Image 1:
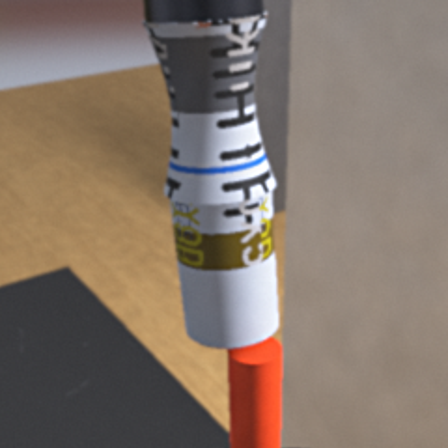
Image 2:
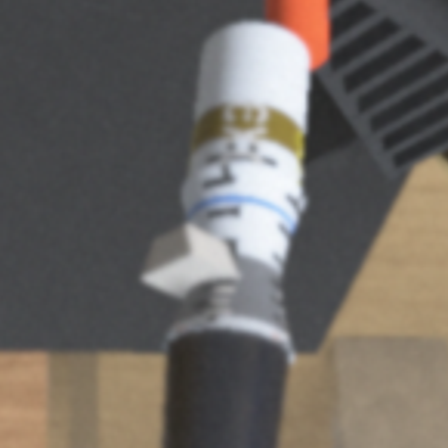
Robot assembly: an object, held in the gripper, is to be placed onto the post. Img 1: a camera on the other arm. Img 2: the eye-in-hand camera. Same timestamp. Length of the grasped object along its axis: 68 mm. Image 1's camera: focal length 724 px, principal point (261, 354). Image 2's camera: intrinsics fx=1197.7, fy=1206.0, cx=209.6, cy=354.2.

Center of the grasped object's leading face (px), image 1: (232, 328)
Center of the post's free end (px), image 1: (254, 348)
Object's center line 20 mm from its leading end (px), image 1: (215, 134)
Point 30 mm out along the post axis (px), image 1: (252, 31)
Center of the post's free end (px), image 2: (297, 52)
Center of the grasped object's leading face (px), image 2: (255, 56)
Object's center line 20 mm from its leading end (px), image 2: (237, 247)
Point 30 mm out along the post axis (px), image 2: (308, 352)
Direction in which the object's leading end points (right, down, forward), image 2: [0.09, -0.91, 0.40]
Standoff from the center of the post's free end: 0.6 mm
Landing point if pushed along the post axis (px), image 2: (255, 50)
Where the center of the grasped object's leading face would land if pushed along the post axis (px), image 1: (232, 332)
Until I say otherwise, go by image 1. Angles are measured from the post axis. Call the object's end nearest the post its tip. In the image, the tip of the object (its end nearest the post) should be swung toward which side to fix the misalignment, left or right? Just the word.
left
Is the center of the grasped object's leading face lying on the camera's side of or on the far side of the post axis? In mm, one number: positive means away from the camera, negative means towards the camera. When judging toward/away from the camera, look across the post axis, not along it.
3.1
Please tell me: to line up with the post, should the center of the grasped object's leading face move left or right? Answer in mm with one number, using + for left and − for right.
-2.3
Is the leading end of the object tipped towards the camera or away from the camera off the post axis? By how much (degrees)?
4° towards
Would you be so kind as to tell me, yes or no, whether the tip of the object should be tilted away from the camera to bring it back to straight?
Yes
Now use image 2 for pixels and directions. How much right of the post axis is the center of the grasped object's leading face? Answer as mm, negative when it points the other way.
-3.9
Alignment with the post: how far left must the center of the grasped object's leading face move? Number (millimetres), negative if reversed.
-3.9
